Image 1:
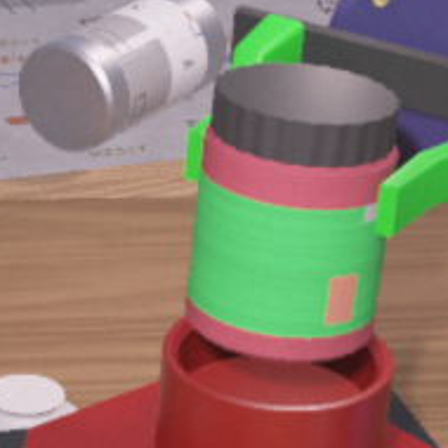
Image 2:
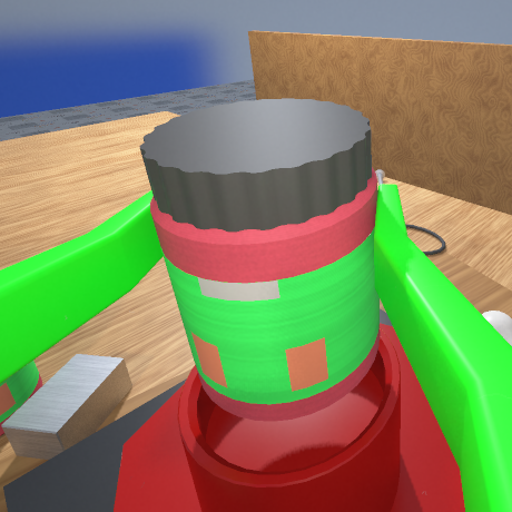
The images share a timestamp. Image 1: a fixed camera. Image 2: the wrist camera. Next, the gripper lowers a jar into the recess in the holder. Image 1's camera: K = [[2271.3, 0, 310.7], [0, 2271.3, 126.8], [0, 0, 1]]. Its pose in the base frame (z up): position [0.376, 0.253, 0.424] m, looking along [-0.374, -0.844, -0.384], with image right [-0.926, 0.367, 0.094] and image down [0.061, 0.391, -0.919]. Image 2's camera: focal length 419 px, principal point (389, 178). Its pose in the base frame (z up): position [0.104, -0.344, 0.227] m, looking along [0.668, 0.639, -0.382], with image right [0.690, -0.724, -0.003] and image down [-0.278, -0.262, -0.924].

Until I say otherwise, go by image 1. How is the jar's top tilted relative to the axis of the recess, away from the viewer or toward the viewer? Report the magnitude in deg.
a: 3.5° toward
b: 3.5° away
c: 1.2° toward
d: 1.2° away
b
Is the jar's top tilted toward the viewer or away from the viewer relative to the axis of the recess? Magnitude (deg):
3.5° away
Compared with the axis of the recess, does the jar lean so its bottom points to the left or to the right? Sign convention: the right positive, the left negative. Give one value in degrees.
-1.4
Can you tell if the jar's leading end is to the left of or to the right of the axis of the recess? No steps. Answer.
left
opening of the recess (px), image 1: (278, 352)
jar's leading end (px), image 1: (278, 324)
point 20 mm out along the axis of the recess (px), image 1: (284, 288)
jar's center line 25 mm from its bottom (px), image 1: (288, 240)
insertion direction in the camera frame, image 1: [-0.09, 0.92, 0.38]
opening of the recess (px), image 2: (294, 373)
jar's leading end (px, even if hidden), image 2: (293, 342)
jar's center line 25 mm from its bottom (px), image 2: (283, 275)
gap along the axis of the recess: 10 mm
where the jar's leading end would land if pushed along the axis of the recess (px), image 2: (295, 367)
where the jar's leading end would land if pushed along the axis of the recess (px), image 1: (274, 356)
